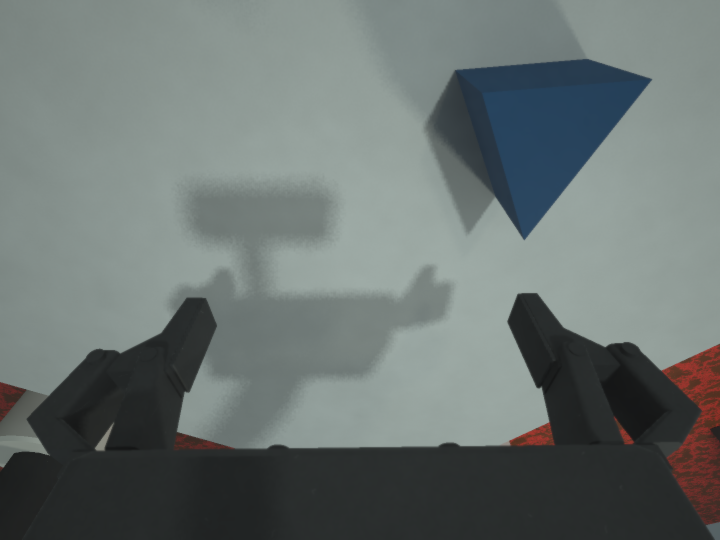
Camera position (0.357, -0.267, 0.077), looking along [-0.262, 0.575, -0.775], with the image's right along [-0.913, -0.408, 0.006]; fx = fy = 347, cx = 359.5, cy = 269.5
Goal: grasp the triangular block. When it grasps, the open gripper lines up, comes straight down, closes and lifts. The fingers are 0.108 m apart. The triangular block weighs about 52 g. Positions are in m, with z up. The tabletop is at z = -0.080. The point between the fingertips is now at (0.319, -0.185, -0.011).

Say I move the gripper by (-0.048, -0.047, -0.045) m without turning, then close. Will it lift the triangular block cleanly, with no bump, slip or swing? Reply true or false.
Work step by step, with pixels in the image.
Open fingertips: (380, 194) and (638, 191)
Their height above the table: 0.024 m
Way in: clear.
The fingers overlap it by 0.015 m from their tips.
Width at the pads: 0.018 m
Once gripped, the pads press on it about 25° from head-on.
Weight: about 52 g
Center of mass: (528, 130), 0.024 m horizontally from the middle of where it's gripped
The pads can hold that.
Answer: true
